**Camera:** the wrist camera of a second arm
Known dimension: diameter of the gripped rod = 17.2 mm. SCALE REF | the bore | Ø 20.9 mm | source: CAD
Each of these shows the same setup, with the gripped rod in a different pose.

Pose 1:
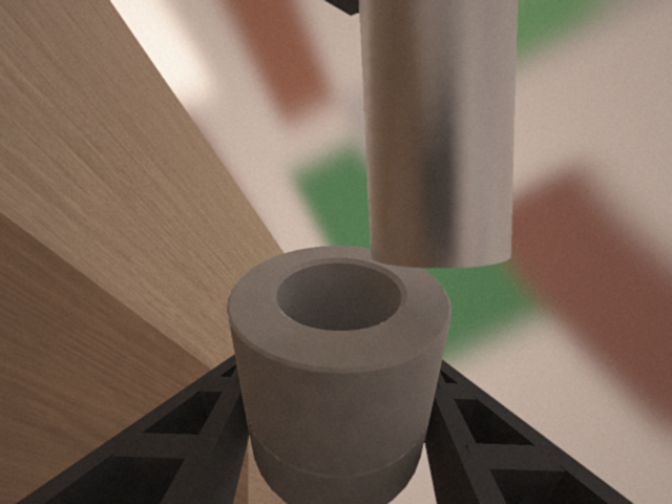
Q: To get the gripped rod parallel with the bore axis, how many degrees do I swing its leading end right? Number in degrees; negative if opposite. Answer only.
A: -7
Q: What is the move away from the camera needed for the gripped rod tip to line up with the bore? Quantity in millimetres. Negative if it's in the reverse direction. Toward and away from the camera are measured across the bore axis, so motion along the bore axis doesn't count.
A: 4.4
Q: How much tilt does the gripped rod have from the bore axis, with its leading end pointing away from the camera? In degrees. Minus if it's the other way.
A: -15
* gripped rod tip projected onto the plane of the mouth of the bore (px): (426, 311)
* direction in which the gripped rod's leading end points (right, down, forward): [0.06, 0.99, 0.15]

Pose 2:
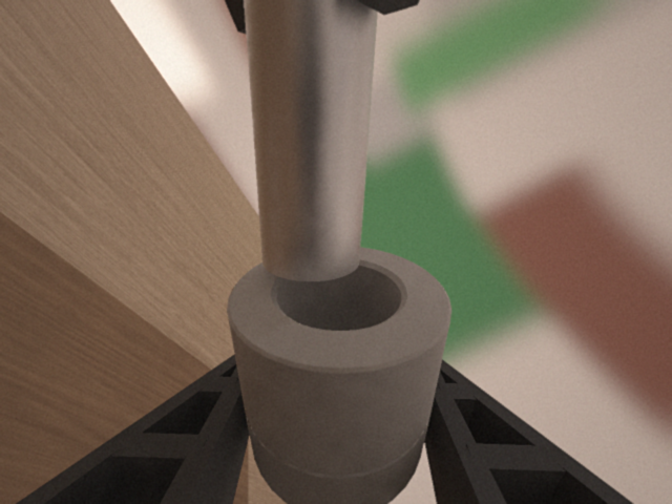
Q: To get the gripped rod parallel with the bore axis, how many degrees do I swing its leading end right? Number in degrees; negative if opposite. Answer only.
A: 2
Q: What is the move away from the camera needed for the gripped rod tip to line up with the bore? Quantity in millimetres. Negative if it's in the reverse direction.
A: -4.8
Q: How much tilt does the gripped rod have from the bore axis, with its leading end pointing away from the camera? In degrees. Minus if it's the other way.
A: -2
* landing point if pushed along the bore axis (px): (312, 273)
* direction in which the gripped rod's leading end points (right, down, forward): [-0.04, 0.92, 0.38]

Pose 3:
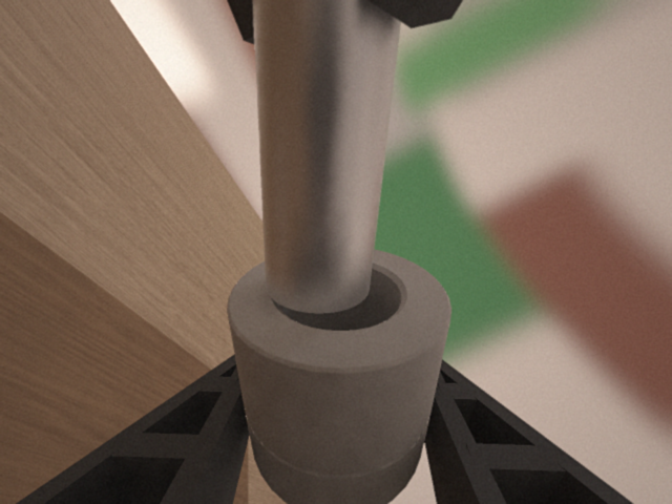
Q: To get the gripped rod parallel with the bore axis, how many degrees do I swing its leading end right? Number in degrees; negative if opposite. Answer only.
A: 3
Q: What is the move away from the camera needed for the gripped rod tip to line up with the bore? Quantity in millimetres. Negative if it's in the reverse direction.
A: -0.1
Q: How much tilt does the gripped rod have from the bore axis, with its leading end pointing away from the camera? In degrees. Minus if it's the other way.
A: -1
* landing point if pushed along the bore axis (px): (318, 286)
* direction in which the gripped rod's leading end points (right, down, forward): [-0.06, 0.92, 0.39]

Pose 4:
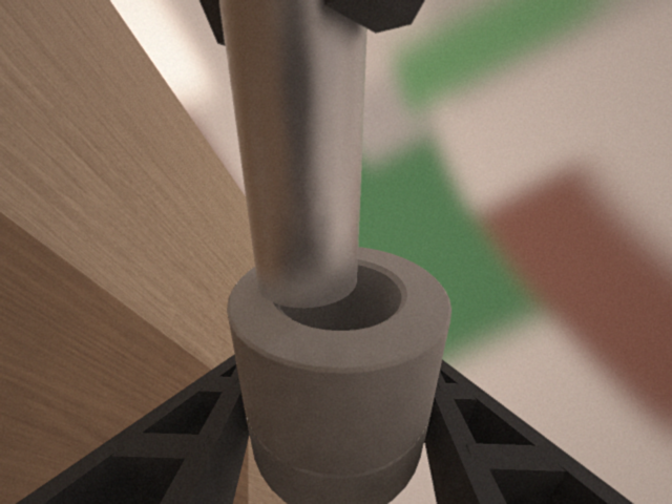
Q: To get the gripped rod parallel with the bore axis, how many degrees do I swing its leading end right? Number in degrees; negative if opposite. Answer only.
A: 0
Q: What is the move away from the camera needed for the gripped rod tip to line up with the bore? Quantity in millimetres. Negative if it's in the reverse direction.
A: -2.4
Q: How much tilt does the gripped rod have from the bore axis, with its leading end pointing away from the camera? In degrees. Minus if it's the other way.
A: 1
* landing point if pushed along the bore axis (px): (307, 279)
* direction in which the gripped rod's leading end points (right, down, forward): [0.00, 0.90, 0.43]

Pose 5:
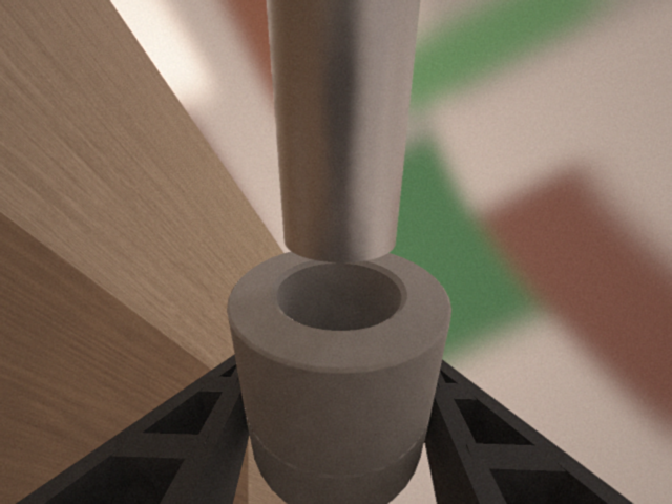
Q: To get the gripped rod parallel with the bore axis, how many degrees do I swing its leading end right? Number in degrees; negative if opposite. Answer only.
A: 0
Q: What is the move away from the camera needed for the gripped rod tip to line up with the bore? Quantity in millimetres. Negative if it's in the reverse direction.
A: 0.0
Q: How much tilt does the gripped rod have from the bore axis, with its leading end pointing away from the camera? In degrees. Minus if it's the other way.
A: 0
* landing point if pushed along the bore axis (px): (339, 286)
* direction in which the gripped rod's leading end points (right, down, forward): [-0.01, 0.91, 0.41]

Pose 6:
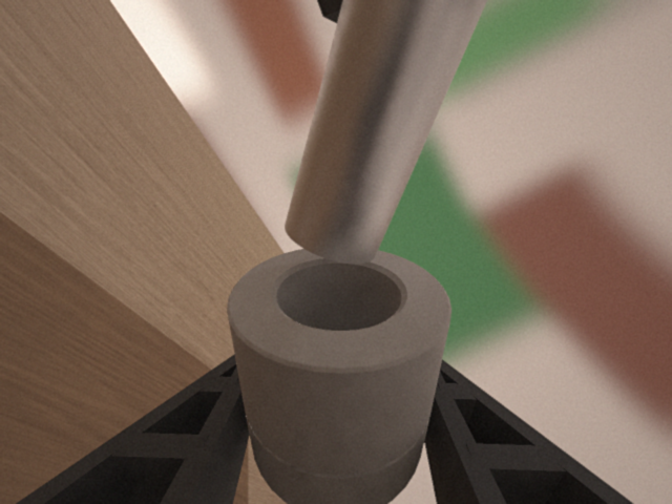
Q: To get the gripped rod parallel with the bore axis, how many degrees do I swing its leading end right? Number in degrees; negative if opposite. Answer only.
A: 18
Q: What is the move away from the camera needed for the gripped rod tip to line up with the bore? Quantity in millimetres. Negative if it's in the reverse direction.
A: -6.5
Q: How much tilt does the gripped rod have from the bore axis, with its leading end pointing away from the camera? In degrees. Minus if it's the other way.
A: 2
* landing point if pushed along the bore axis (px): (331, 268)
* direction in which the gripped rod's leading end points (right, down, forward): [-0.31, 0.85, 0.43]

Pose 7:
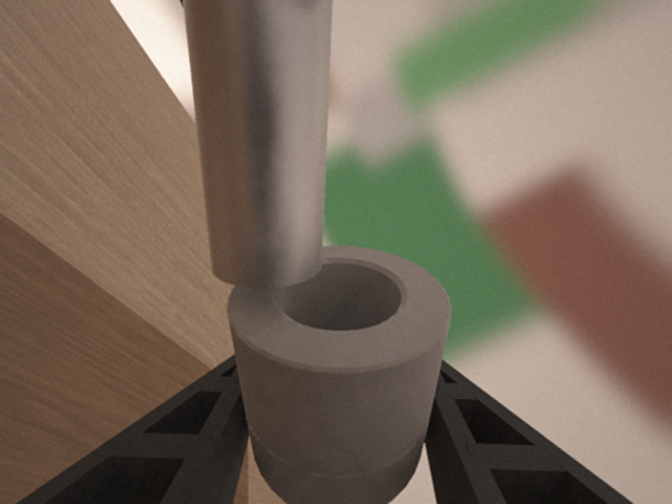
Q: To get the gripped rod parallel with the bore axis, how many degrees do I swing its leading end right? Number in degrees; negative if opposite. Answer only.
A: 3
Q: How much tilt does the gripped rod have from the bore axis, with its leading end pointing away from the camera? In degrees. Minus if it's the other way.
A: -3
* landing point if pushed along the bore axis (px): (271, 286)
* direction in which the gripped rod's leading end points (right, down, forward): [-0.06, 0.93, 0.35]

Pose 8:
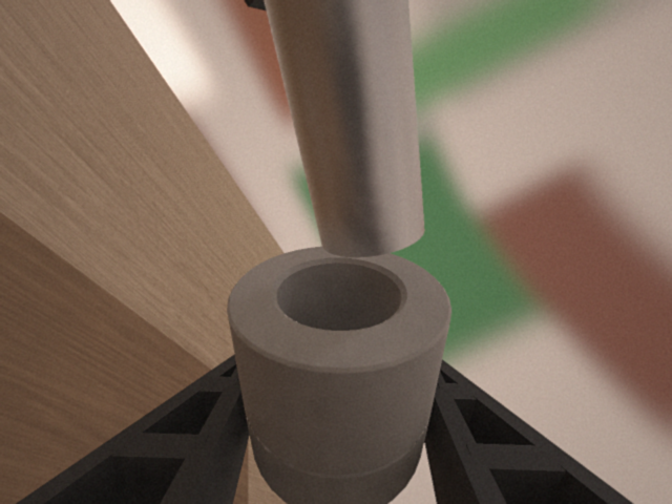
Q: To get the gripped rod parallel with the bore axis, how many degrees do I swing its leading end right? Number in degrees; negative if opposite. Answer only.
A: -11
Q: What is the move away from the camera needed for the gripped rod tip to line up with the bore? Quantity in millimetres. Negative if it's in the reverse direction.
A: -4.0
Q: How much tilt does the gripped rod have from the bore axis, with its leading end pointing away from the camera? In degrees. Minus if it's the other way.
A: 1
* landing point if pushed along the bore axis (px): (368, 276)
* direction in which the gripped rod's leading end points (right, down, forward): [0.19, 0.89, 0.41]
